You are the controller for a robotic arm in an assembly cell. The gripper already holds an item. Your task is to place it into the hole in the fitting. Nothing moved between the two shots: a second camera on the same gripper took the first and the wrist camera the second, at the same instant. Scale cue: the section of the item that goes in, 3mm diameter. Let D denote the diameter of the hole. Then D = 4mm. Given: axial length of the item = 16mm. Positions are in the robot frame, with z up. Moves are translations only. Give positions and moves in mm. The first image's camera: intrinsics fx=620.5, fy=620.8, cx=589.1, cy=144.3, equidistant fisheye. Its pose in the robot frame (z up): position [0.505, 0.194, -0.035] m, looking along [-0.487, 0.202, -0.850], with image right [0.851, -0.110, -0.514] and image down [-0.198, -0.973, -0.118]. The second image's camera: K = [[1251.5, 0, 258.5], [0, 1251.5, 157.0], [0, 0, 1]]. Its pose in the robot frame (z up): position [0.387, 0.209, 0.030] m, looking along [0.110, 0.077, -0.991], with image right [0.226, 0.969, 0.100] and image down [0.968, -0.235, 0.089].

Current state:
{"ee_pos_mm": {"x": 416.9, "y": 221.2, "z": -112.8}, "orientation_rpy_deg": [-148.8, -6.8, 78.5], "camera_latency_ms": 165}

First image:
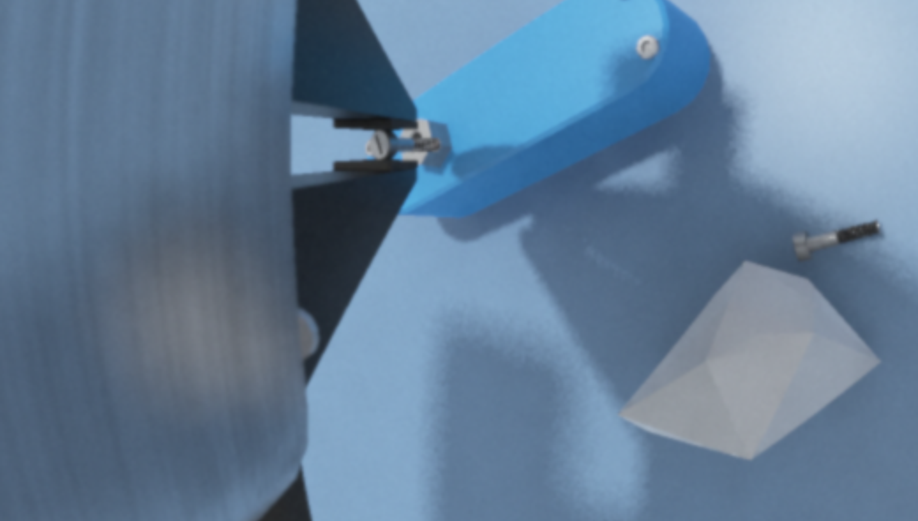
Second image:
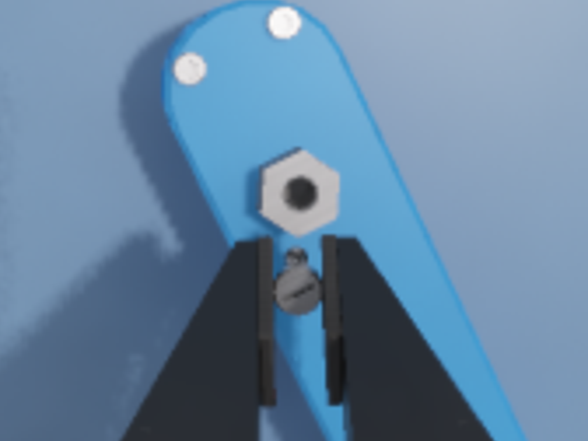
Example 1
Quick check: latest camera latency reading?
165 ms

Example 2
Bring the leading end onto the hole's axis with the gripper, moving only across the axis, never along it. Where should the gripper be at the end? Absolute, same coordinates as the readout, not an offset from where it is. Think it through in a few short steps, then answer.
Now at {"x": 416.9, "y": 221.2, "z": -112.8}
Move by {"x": -7.5, "y": 2.5, "z": 0.0}
x: 416.9 - 7.5 = 409.4
y: 221.2 + 2.5 = 223.7
z: -112.8 + 0.0 = -112.8
Answer: {"x": 409.4, "y": 223.7, "z": -112.8}
